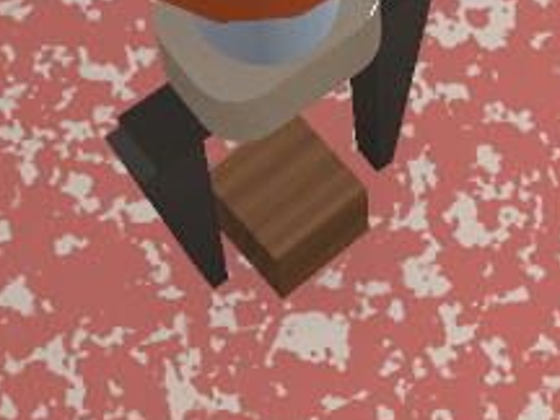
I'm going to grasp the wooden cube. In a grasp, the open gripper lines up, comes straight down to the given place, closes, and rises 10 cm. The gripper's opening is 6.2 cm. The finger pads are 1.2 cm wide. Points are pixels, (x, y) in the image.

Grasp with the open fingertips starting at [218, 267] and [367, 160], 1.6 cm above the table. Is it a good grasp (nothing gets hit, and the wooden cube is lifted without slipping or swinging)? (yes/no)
yes
